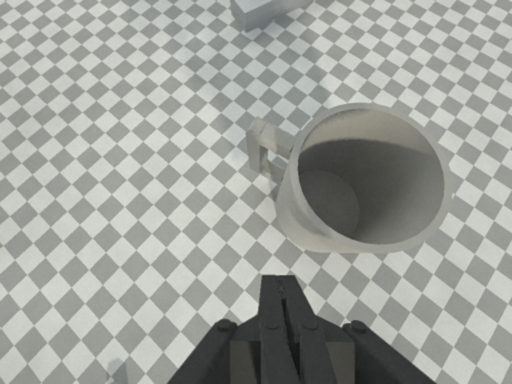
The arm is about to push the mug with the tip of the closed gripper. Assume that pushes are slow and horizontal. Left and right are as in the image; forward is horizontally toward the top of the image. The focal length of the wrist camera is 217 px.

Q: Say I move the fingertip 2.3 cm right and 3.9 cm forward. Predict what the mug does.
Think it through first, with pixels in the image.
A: The push goes from (278, 291) to (316, 216).
In the image, it goes mostly up.
The center of mass is at (324, 192). Projected to the push's height, it's at (334, 184).
The push's line passes through the center of mass.
Pushing up, through the center of mass, slides it with almost no turn.
Answer: It slides along with almost no turn.
